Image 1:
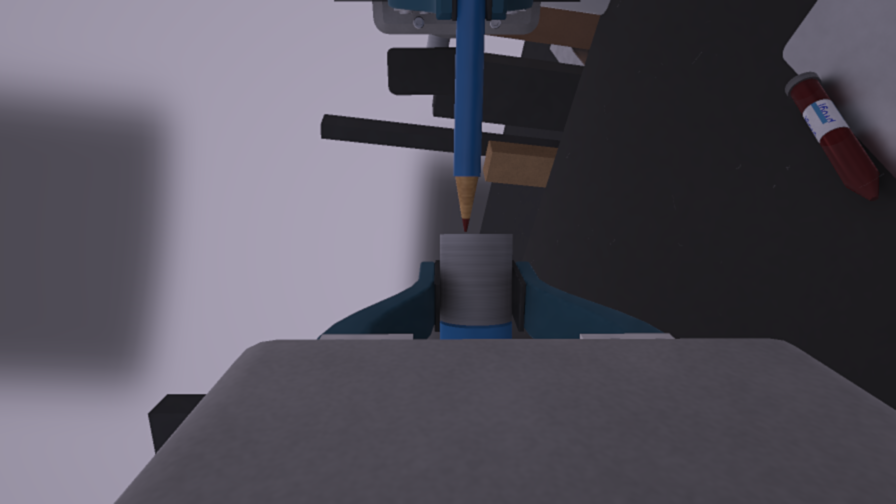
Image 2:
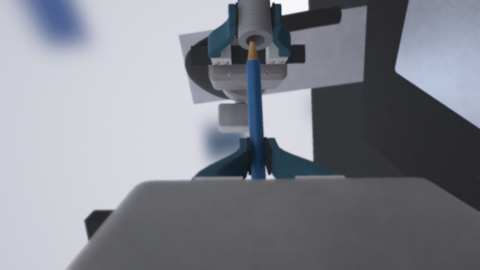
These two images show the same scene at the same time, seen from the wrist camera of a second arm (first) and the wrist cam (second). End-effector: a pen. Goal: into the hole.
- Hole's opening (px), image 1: (475, 234)
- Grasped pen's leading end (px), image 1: (465, 231)
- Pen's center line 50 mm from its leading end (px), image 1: (469, 63)
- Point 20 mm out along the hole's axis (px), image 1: (475, 166)
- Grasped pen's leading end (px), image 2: (251, 35)
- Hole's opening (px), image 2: (255, 40)
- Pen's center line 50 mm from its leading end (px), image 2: (255, 116)
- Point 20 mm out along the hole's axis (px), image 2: (256, 69)
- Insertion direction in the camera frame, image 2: [-0.02, -0.97, 0.25]
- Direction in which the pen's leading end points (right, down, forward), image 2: [-0.04, -0.99, 0.13]
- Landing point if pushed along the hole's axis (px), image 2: (251, 34)
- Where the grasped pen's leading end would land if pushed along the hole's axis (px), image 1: (465, 234)
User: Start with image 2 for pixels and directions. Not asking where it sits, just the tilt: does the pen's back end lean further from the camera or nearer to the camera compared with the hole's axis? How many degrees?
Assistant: Further, 7 deg
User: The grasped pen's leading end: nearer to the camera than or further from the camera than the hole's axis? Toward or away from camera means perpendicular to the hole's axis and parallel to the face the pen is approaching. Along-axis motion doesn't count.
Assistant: Nearer
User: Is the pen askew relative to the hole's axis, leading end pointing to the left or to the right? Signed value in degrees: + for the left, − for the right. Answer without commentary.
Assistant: 0
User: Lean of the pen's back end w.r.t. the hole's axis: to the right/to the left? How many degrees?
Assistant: 0 deg
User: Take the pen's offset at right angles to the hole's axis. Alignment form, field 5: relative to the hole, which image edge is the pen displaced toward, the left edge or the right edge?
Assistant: Left edge
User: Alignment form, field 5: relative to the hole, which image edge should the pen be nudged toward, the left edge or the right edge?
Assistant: Right edge
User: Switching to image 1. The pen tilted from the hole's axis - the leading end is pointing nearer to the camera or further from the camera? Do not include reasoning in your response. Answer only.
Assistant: Further
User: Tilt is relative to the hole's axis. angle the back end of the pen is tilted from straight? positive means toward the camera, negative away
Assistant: +7°
